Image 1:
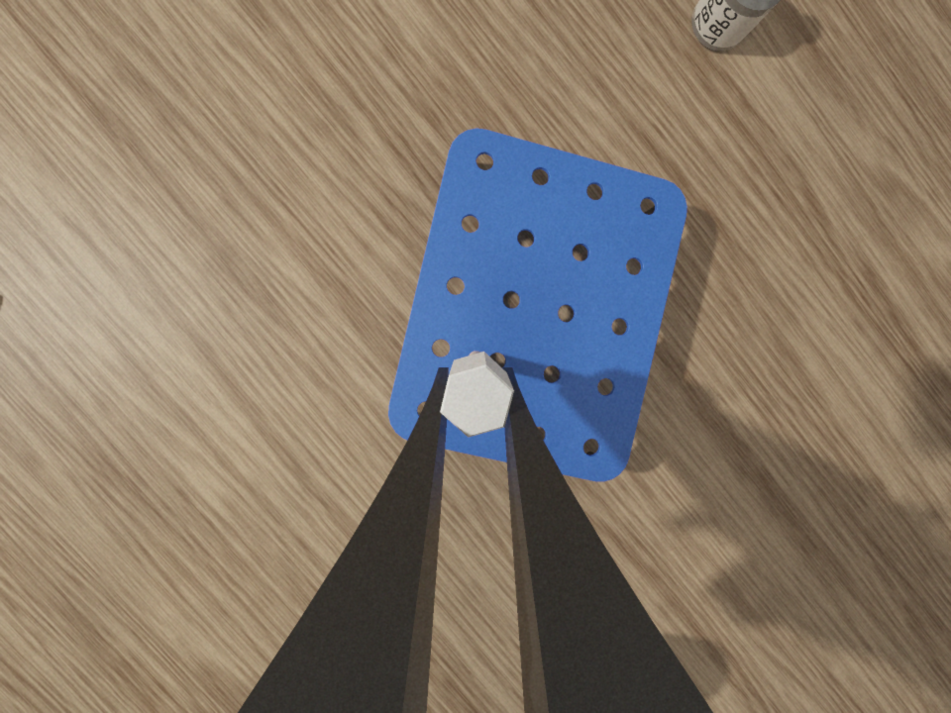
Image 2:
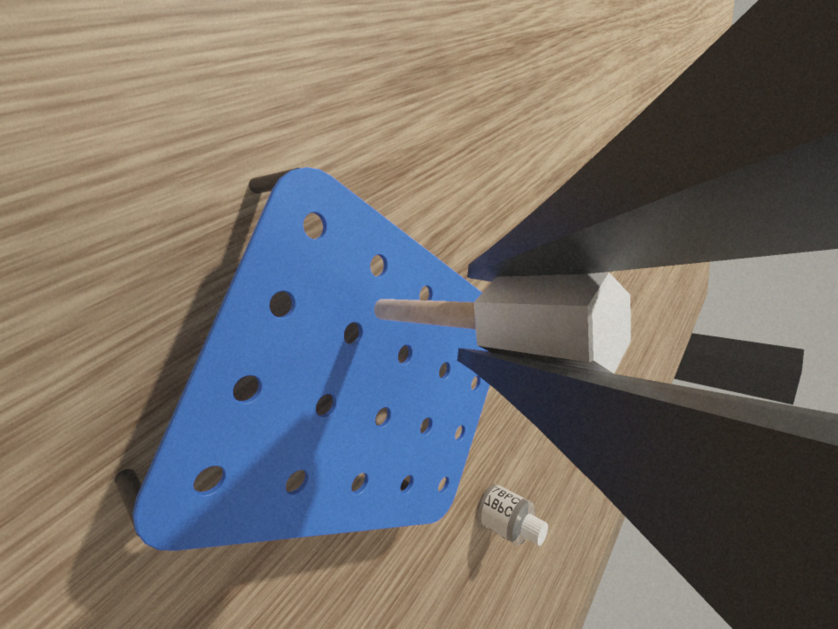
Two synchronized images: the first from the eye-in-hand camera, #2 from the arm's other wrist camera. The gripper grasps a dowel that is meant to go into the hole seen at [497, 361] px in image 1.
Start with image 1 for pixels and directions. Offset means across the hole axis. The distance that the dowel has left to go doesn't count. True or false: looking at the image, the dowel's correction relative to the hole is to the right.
True
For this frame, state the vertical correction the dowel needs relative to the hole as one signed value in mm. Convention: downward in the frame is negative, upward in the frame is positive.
-1 mm
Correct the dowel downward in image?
Yes
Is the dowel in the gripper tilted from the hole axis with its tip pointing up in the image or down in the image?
up
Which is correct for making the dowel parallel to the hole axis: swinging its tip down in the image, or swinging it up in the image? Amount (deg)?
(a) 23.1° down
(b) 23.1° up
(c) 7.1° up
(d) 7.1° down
d
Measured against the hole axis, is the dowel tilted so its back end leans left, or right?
left
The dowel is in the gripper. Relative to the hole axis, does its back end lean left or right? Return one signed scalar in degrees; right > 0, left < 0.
-4.4
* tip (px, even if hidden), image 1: (476, 358)
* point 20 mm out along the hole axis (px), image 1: (503, 363)
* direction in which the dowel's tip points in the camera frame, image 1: [0.00, -0.14, 0.99]
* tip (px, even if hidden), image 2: (381, 309)
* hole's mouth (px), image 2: (353, 333)
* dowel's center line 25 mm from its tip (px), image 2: (434, 312)
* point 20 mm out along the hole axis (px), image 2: (394, 345)
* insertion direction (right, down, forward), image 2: [-0.72, -0.14, 0.68]
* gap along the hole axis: 10 mm
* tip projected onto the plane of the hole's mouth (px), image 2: (362, 305)
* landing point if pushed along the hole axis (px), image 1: (474, 358)
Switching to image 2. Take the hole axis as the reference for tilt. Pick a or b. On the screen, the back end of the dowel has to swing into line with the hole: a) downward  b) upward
a
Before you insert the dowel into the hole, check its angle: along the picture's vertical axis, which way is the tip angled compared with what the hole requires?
Down
